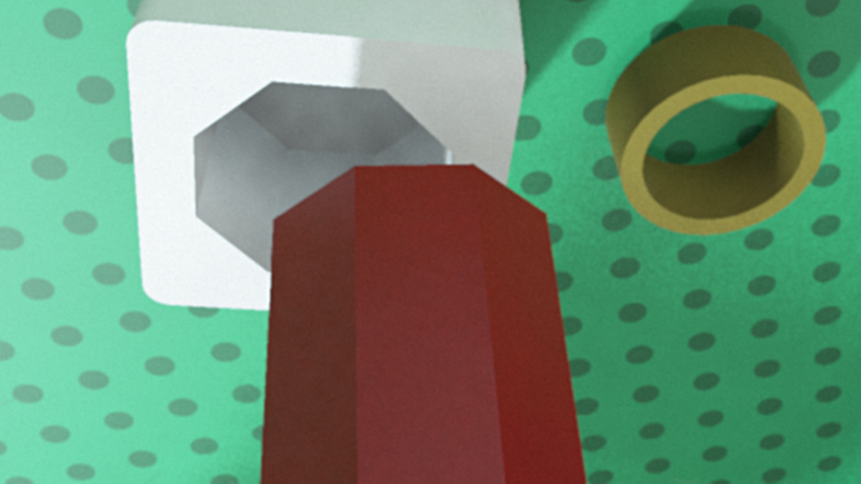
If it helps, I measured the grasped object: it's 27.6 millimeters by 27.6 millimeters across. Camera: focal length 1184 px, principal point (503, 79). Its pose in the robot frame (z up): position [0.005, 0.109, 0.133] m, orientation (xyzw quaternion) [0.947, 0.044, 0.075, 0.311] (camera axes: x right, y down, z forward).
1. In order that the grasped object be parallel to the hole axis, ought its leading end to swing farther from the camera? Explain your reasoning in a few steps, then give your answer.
If it were straight, the grasped object would be seen about 44° from end-on
It's seen about 54° from end-on
Its rear end leans 54 - 44 = 10° farther from the camera, so its leading end points closer to the camera
=> Yes
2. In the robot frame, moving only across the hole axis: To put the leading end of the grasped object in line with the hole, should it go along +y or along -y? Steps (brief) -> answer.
Move right ≈ -9.9 mm, along [1.00, 0.01, 0.07]
Move farther from the camera ≈ 3.5 mm, along [0.01, -1.00, 0.00]
y: -9.9 × 0.01 + 3.5 × -1.0 = -3.6 mm
=> -y
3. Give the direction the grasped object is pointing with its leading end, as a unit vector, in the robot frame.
[0.00, 0.16, -0.99]
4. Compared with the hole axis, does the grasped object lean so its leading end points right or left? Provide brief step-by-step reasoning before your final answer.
Leading end at (410, 249)
20 mm back along its center line: (418, 425)
If it were straight, that would be at (405, 405)
The difference has a component of 15.5 px right
At about 10.88 px/mm, that's 15.5 / 10.88 = 1.4 mm
Its rear end leans asin(1.4 / 20) = 4° that way, so its leading end points left
=> Left
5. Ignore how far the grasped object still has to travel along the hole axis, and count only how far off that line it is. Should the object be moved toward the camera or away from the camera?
away from the camera
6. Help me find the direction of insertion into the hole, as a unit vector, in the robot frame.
[0.07, 0.00, -1.00]
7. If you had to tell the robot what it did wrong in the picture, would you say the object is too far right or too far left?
I'd say it's too far right.
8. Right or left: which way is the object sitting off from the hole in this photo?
right
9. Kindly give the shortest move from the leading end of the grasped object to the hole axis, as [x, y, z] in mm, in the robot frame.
[-9.9, -3.6, -0.7]
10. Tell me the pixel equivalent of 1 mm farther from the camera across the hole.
6.6
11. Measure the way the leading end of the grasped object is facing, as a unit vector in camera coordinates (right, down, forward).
[-0.09, -0.72, 0.69]
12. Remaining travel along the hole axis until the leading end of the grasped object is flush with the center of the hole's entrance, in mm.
13.0 mm
